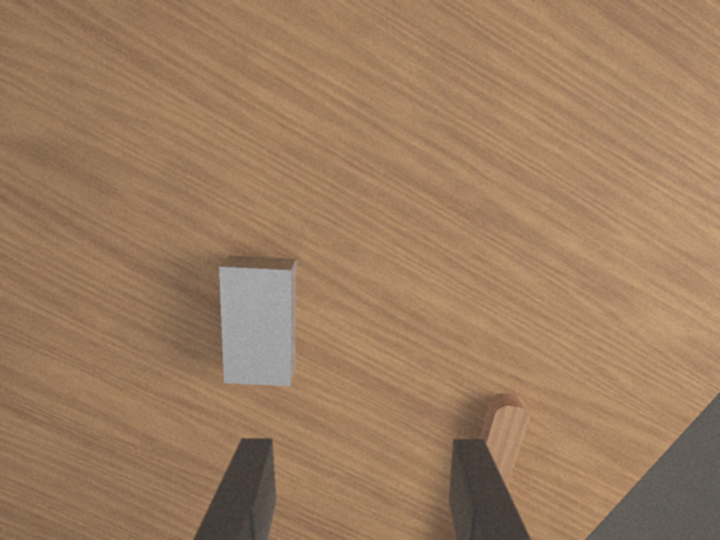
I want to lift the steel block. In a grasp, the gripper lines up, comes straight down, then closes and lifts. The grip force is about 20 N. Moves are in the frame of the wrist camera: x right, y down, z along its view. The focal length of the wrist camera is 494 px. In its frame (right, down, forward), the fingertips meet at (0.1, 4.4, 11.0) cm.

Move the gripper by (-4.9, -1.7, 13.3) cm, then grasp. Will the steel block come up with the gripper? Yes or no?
Yes

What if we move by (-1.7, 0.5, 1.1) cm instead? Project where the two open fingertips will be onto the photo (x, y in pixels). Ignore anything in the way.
(211, 471) and (371, 471)

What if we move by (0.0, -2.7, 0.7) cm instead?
(279, 345) and (445, 345)

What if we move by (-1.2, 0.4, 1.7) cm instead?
(238, 458) and (391, 459)
